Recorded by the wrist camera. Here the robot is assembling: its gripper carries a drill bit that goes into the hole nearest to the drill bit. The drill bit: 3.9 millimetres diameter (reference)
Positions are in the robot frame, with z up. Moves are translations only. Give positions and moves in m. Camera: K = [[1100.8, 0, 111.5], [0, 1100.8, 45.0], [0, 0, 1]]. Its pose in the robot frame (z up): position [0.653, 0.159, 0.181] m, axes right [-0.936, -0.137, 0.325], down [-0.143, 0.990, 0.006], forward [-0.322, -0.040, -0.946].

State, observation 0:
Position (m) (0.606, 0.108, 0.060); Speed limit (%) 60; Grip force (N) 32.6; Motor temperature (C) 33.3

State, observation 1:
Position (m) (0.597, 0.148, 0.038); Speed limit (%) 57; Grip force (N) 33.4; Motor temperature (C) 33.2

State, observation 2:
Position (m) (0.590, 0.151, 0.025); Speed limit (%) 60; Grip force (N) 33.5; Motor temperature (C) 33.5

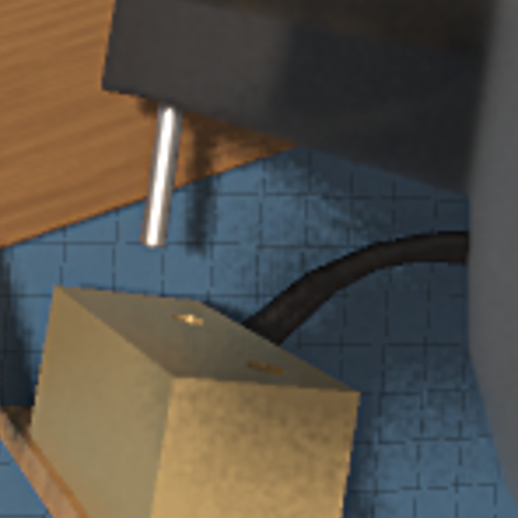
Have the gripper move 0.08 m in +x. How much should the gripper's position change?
(0.080, 0.000, 0.000)
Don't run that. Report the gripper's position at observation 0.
(0.606, 0.108, 0.060)
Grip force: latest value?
33.5 N
